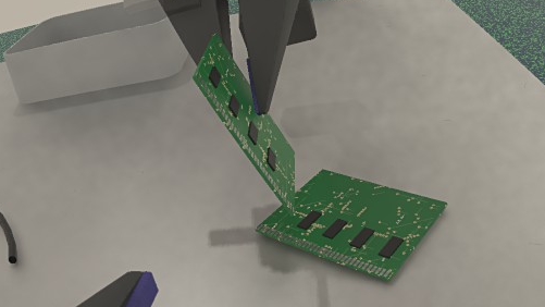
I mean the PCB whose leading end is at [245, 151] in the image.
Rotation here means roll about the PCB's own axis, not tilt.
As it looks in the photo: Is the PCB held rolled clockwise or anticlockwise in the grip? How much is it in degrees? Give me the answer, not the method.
Anticlockwise, 16°
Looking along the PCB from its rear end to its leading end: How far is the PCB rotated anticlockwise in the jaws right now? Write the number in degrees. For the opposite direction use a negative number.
-16
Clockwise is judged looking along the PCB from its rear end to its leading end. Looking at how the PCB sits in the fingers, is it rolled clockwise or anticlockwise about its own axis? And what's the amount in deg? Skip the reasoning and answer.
Clockwise, 16°
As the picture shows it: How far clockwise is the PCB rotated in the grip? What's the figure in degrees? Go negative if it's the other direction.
-16
